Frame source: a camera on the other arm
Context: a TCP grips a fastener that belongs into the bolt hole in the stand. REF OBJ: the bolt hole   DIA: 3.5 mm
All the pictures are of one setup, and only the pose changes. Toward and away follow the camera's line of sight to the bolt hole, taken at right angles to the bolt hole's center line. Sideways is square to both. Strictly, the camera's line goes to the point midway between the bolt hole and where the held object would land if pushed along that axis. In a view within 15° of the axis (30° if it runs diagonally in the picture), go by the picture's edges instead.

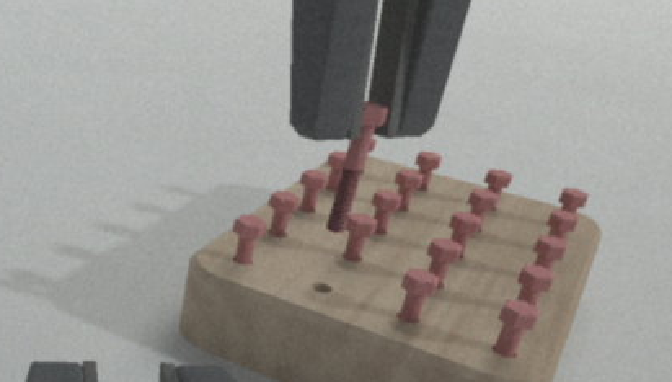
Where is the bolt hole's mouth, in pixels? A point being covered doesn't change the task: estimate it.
(321, 287)
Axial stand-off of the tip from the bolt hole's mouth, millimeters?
10.9 mm

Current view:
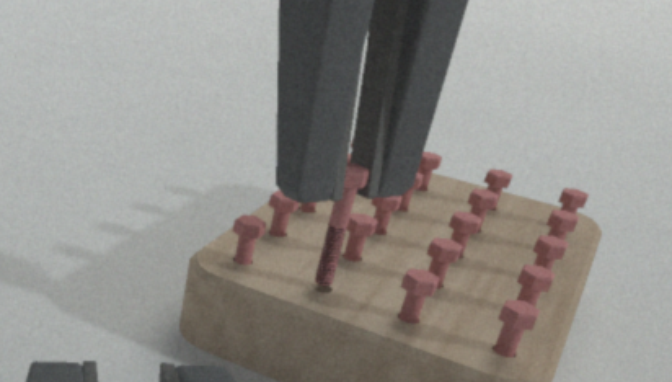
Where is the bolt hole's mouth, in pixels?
(321, 287)
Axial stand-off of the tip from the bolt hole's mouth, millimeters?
1.1 mm

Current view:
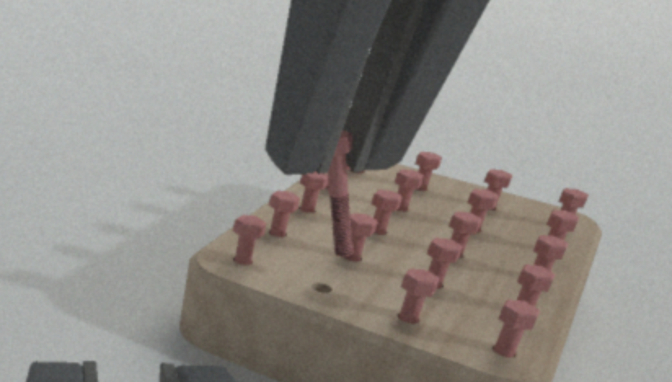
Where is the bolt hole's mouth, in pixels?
(321, 287)
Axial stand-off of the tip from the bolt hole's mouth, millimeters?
6.3 mm
